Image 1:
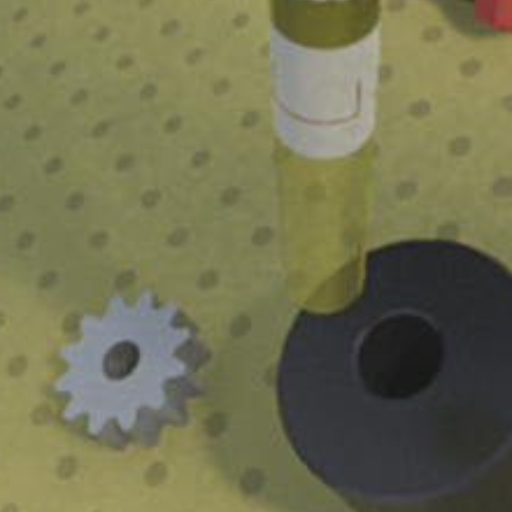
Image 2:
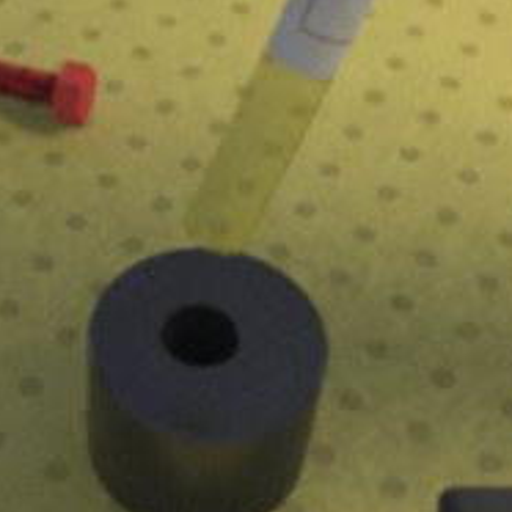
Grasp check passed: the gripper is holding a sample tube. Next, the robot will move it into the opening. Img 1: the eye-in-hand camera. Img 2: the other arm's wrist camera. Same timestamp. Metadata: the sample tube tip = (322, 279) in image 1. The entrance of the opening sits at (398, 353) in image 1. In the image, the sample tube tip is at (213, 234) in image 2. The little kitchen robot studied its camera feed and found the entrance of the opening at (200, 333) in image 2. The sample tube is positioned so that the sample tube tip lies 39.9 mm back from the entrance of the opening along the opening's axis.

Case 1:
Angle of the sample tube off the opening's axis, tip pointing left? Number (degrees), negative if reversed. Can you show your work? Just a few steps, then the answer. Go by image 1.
Tip at (322, 279)
50 mm back along its center line: (323, 103)
If it were straight, that would be at (200, 123)
The difference has a component of 116.3 px right
At about 6.43 px/mm, that's 116.3 / 6.43 = 18.1 mm
Its top leans asin(18.1 / 50) = 21° that way, so its tip points left
Answer: +21

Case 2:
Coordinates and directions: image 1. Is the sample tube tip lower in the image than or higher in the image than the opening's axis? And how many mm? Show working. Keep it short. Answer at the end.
Tip at (322, 279), opening at (398, 353)
Gap along the axis ≈ 39.9 mm
Pushed straight in, it lands at (391, 367)
Its miss has a component of 12.8 px down in the image
Scale that way ≈ 4.46 px/mm
Offset = 12.8 / 4.46 = 2.9 mm
Answer: 2.9 mm lower

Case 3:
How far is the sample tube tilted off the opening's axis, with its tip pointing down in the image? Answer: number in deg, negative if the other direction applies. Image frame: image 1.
+2
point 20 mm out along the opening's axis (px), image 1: (366, 311)
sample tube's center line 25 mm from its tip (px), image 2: (259, 143)
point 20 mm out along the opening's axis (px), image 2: (206, 280)
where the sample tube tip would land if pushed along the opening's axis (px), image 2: (200, 343)
